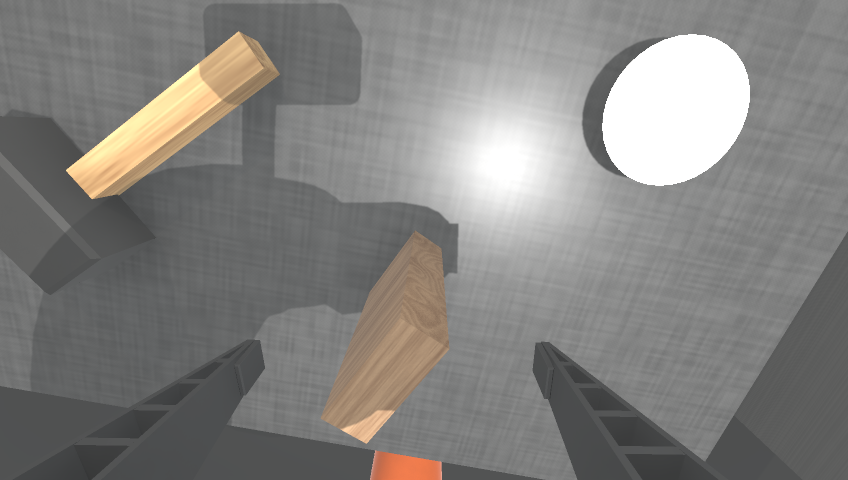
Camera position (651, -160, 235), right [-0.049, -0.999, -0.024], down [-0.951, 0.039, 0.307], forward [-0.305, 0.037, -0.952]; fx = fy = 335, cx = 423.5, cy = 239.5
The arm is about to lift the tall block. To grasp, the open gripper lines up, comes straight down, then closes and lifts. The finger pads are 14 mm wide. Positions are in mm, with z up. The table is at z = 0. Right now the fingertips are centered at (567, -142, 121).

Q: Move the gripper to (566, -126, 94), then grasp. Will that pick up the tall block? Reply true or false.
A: true

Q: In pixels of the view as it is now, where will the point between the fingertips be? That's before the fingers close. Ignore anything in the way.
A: (370, 321)
